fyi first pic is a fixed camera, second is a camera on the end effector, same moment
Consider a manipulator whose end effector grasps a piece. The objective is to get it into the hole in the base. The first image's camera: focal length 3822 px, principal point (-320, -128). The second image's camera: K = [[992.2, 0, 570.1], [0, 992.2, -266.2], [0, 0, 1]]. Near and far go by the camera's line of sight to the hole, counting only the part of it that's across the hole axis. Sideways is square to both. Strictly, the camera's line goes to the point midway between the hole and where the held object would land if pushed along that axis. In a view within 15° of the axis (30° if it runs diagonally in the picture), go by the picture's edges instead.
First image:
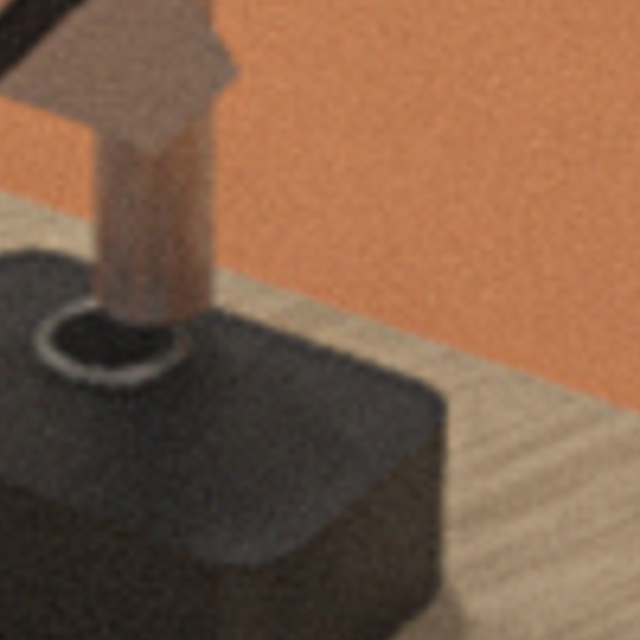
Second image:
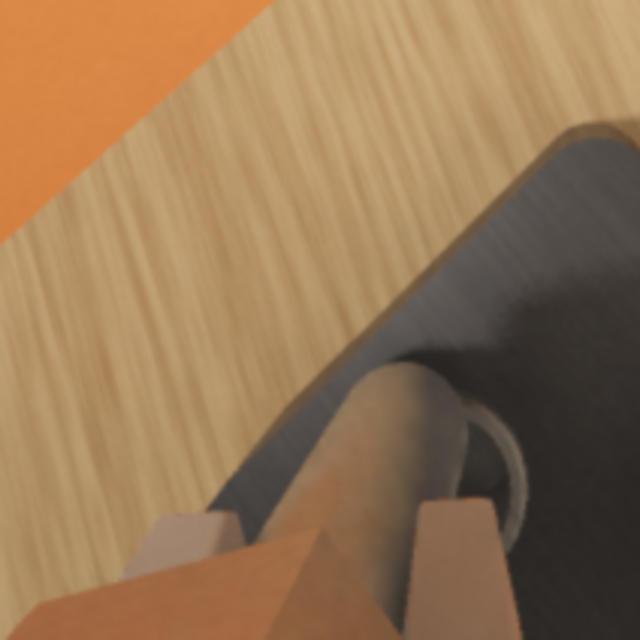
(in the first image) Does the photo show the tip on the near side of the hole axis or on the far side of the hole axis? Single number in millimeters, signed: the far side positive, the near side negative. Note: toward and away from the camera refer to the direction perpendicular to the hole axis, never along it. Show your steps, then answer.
The first image: tip at (153, 301), hole at (111, 337)
The second image: tip at (402, 434), hole at (442, 493)
Let g be the gap along the axis, d the offset away from the first image's camera, and s the offset to the right in the first image
s ≈ 3.8 mm
In the first image it looks 3.3 mm out along the axis: 0.86 g + 0.52 d = 3.3
In the second image it looks -4.6 mm across the axis (right is positive): -1.0 d - 0.08 s = -4.6
Solving: g = 1.2 mm, d = 4.3 mm
Final answer: +4.3
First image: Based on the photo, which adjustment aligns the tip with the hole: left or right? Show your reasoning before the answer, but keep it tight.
Tip at (153, 301), hole at (111, 337)
Gap along the axis ≈ 1.3 mm
Pushed straight in, it lands at (153, 313)
Its miss has a component of 41.8 px right
Scale that way ≈ 10.91 px/mm
Offset = 41.8 / 10.91 = 3.8 mm
Final answer: Left
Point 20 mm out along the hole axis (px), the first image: (110, 145)
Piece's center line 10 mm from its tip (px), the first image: (153, 206)
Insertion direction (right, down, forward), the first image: [0.05, 0.91, 0.41]
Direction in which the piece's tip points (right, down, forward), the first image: [0.05, 0.91, 0.41]
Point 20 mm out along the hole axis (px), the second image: (403, 629)
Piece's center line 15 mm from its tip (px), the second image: (366, 517)
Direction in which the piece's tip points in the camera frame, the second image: [0.00, 0.29, 0.96]
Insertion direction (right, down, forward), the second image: [0.00, 0.29, 0.96]
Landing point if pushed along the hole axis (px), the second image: (404, 429)
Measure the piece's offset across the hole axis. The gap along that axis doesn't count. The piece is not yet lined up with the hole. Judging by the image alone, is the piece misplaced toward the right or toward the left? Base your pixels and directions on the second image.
Toward the left
